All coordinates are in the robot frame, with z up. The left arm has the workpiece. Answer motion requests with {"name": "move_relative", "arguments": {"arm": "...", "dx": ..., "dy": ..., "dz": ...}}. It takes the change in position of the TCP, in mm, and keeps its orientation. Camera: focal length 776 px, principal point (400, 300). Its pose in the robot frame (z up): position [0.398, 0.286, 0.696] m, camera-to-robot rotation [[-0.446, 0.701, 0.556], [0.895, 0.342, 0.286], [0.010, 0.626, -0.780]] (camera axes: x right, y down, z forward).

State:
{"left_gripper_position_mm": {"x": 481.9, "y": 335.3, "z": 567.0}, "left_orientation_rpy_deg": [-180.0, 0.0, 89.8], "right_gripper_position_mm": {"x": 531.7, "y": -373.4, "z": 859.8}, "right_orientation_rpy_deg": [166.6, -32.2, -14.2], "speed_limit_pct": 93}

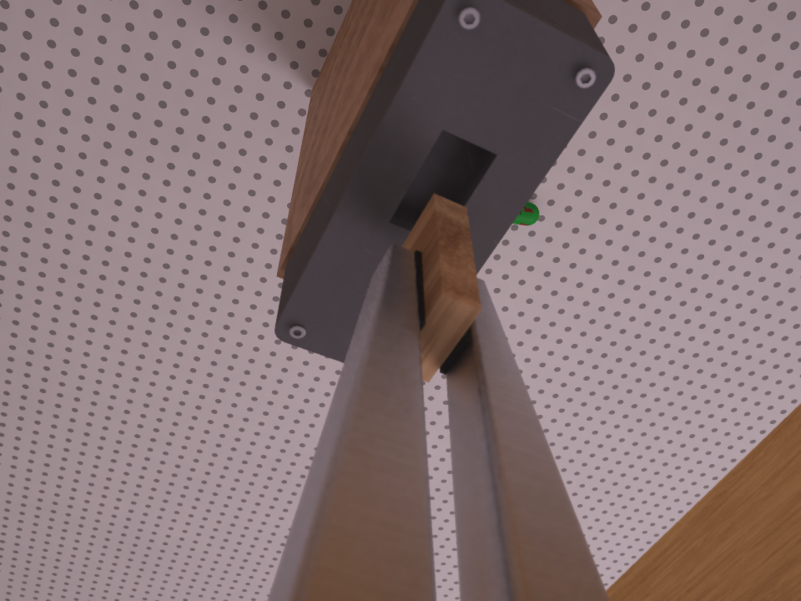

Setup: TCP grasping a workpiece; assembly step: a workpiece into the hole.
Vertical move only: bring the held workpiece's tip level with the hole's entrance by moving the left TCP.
{"name": "move_relative", "arguments": {"arm": "left", "dx": 0.0, "dy": 0.0, "dz": -7.0}}
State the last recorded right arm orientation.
[166.6, -32.2, -14.2]
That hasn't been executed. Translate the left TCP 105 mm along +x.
{"name": "move_relative", "arguments": {"arm": "left", "dx": 105.0, "dy": 0.0, "dz": 0.0}}
